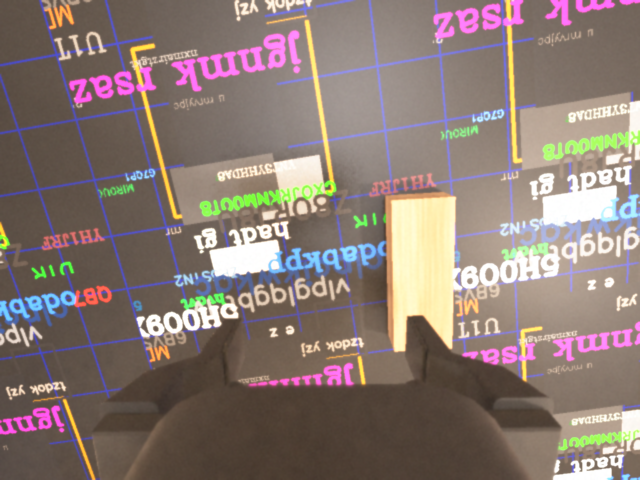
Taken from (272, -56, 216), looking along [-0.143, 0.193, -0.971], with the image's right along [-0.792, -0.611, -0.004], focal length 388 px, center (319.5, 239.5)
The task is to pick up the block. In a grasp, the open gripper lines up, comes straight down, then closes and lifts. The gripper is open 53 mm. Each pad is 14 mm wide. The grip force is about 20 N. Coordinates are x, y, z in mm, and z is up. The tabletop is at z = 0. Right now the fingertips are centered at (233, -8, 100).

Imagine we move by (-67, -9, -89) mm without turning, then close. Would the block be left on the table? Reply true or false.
false

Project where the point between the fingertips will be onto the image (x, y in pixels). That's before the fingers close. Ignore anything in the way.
(426, 315)

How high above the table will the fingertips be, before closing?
11 mm

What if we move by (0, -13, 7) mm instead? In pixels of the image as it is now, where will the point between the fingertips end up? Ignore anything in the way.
(351, 315)

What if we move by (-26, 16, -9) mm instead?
(354, 395)

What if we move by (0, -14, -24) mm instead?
(346, 279)

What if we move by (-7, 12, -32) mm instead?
(320, 329)

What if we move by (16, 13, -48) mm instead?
(277, 285)

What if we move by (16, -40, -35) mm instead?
(354, 197)

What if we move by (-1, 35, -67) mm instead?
(282, 324)

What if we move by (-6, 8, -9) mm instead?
(324, 349)
